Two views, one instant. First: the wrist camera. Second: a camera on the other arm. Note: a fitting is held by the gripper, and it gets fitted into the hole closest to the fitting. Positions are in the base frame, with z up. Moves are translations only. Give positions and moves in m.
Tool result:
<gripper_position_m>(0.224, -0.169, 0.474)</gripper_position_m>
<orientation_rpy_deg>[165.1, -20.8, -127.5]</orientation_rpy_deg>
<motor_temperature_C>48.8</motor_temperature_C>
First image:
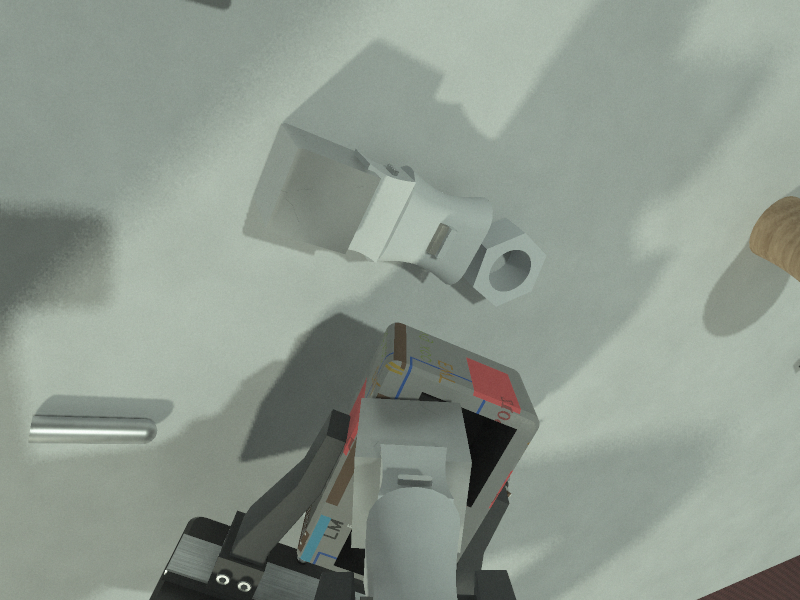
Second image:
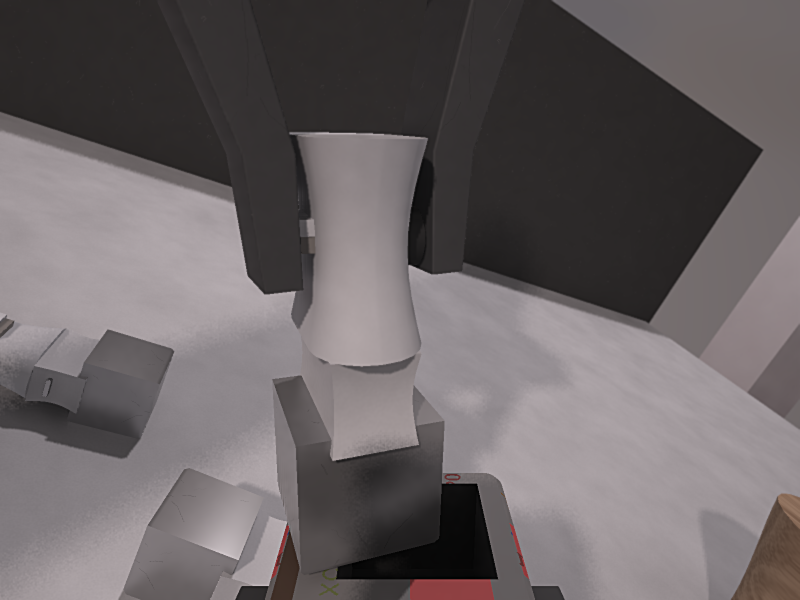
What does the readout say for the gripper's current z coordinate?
0.474
